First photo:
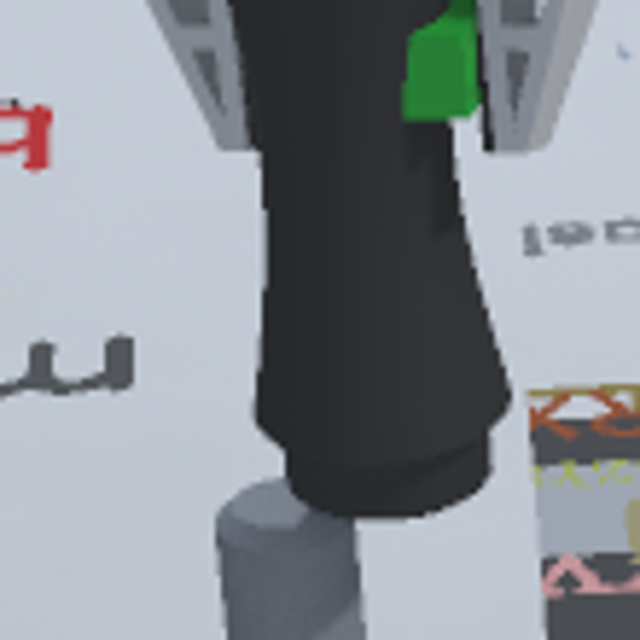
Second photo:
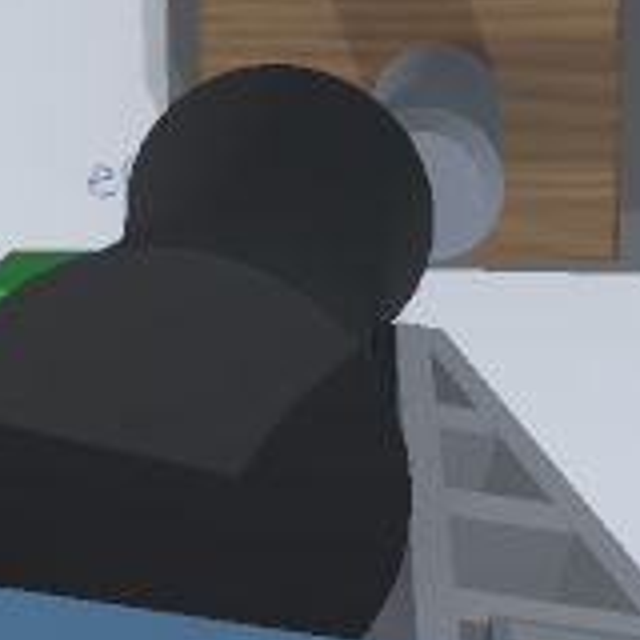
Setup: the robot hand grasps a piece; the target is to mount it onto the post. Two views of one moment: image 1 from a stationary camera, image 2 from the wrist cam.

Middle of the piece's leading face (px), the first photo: [390, 473]
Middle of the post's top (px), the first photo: [282, 502]
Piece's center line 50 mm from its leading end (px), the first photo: [343, 26]
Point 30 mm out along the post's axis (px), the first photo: [256, 242]
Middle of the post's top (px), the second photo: [423, 189]
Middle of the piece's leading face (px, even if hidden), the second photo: [288, 194]
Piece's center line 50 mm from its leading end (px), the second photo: [205, 386]
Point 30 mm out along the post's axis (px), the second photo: [407, 284]
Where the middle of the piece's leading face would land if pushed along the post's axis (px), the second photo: [293, 183]
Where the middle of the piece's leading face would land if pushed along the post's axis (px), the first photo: [393, 510]
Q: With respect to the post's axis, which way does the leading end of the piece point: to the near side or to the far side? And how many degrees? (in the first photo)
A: 0 deg
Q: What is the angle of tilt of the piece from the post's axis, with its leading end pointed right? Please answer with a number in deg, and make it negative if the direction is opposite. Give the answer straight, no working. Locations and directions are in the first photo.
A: 1
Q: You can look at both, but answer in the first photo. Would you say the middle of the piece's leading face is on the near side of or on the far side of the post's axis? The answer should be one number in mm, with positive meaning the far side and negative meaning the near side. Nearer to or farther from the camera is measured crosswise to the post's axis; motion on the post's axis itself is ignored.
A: -3.9
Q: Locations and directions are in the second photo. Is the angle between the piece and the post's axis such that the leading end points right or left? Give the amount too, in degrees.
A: Left, 1 deg
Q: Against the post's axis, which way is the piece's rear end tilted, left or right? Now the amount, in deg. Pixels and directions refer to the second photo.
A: Right, 1 deg
